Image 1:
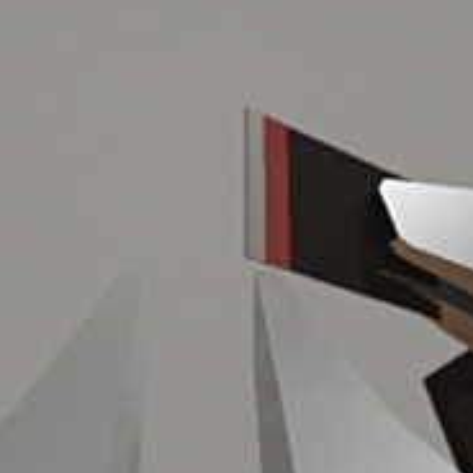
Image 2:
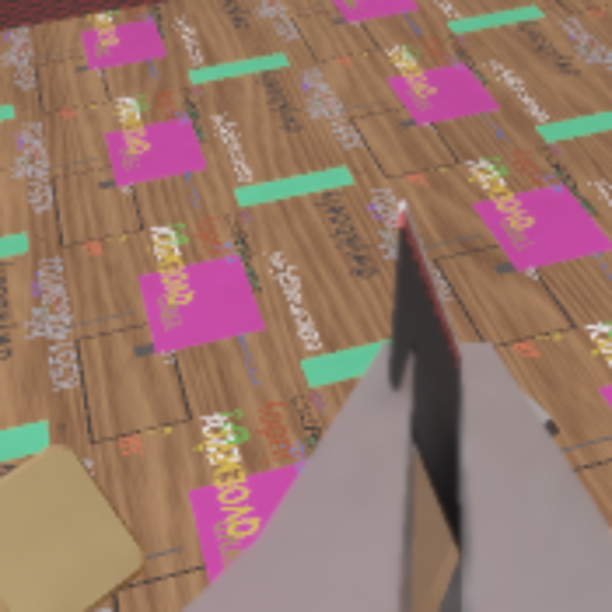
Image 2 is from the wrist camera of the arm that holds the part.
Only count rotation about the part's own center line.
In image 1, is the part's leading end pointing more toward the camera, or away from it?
toward
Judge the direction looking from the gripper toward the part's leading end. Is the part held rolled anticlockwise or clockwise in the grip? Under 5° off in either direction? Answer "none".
anticlockwise
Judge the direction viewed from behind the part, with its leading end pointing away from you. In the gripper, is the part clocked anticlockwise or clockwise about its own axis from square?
anticlockwise
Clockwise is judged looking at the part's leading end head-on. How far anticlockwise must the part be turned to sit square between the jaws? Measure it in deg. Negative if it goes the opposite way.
+20
